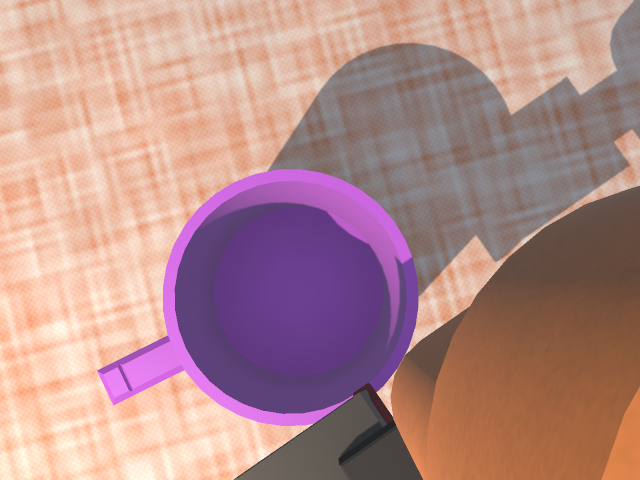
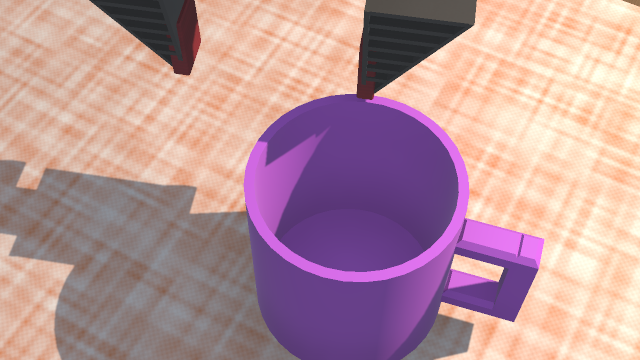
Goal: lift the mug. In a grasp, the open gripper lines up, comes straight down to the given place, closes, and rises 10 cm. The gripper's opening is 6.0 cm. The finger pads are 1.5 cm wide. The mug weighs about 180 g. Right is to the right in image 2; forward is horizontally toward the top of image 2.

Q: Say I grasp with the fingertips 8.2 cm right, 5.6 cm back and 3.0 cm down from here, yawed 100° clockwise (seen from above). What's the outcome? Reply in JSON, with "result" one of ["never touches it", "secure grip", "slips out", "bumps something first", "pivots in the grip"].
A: {"result": "secure grip"}
